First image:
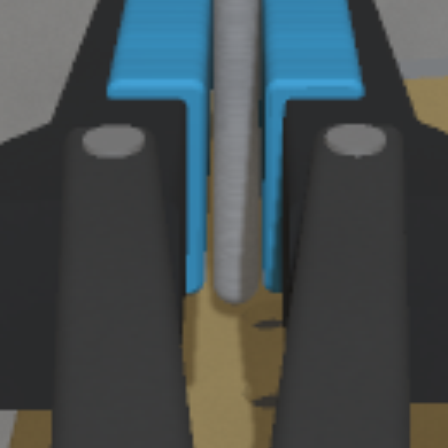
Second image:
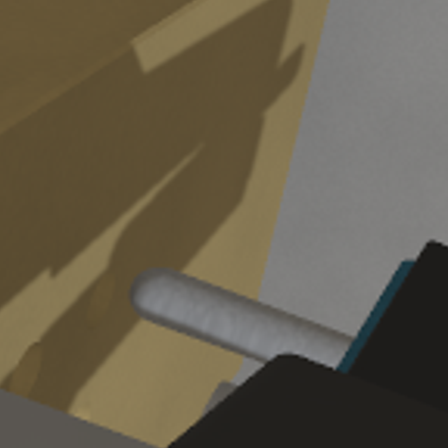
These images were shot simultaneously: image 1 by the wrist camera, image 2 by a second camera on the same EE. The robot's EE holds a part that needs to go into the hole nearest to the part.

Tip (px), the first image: [236, 301]
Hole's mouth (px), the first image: [269, 314]
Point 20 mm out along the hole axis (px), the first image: [259, 149]
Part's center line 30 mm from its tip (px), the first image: [236, 45]
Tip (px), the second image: [132, 284]
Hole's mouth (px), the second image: [100, 300]
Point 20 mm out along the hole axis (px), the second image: [317, 370]
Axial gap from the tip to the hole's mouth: 2.9 mm
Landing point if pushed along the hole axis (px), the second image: [99, 274]
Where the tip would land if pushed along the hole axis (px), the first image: [237, 324]

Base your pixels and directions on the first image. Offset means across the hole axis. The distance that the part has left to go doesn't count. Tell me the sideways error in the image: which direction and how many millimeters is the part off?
Left, 3.6 mm

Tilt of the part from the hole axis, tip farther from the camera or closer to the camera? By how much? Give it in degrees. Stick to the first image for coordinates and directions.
Closer, 1°

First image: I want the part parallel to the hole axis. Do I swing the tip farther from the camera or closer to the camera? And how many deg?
Farther, 1°

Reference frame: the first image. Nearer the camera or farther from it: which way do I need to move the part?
Farther from it.

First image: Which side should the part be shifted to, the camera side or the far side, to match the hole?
The far side, 1.6 mm.

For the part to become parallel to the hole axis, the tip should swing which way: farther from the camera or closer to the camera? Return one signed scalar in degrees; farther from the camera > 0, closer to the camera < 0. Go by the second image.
3

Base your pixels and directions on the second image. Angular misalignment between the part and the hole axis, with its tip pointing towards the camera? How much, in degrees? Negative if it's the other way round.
3
